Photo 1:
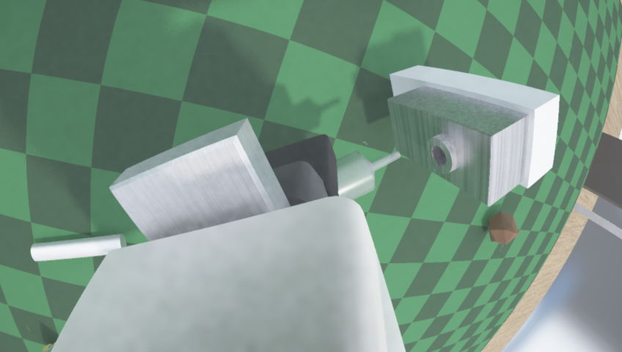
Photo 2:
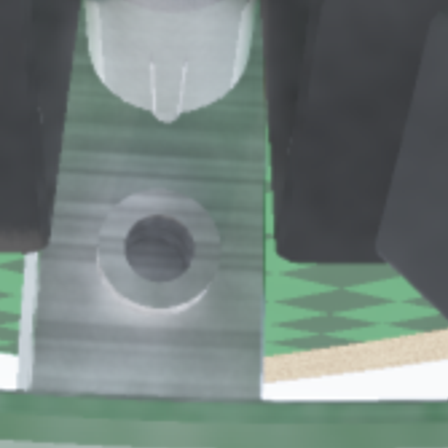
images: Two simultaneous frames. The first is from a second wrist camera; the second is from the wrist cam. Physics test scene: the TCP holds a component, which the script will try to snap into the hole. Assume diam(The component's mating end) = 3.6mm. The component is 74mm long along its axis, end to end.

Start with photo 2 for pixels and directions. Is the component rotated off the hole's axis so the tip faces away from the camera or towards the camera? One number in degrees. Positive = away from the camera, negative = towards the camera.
-4
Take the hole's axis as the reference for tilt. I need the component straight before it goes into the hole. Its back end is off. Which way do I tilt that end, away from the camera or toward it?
Toward the camera.
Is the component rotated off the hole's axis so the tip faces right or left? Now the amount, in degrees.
6° right
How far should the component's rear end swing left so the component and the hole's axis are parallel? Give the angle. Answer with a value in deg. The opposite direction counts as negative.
-6
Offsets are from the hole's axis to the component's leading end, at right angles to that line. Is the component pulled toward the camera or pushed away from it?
pushed
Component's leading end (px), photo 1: (398, 153)
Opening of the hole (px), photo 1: (438, 156)
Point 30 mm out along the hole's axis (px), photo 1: (365, 193)
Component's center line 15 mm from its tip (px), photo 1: (362, 171)
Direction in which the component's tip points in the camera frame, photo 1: [0.90, -0.43, 0.06]
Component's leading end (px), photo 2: (167, 109)
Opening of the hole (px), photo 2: (159, 248)
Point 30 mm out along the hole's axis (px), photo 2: (190, 159)
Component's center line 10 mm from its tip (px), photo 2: (168, 62)
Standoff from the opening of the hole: 8 mm
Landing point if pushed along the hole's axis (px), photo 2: (160, 136)
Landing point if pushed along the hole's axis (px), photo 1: (415, 145)
